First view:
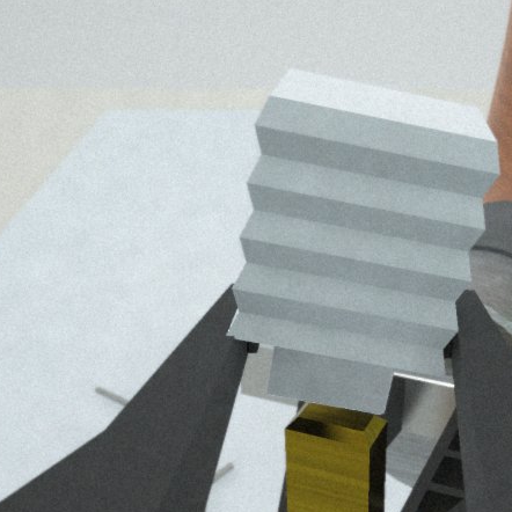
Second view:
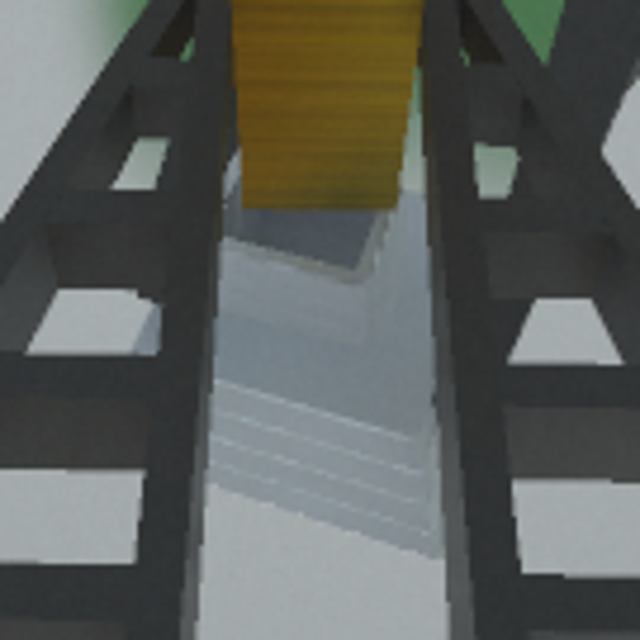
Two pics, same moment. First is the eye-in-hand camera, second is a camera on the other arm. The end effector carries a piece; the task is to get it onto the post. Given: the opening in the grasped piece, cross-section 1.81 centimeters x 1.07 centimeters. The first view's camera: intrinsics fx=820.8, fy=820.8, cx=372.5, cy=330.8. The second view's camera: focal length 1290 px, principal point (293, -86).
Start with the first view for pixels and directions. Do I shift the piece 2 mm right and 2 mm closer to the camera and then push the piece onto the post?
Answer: No. Swing the piece's tail end 10 degrees left and 3 degrees closer to the camera, pivoting on its leading end. Turn it 19 degrees clockwise, as seen from its tail end. Then make that move, and slide it straight on.
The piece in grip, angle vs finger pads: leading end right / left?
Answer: left
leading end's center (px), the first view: (327, 386)
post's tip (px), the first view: (336, 415)
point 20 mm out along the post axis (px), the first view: (336, 322)
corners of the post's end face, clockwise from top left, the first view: (310, 400), (374, 415), (363, 431), (298, 416)
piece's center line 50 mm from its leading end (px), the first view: (380, 124)
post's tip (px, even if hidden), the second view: (319, 180)
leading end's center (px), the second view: (297, 213)
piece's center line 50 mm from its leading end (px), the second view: (345, 412)
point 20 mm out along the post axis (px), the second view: (316, 257)
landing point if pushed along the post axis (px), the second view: (298, 192)
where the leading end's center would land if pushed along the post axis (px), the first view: (328, 408)
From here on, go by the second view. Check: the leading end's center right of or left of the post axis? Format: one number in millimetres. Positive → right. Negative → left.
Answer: -2
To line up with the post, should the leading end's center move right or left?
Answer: right
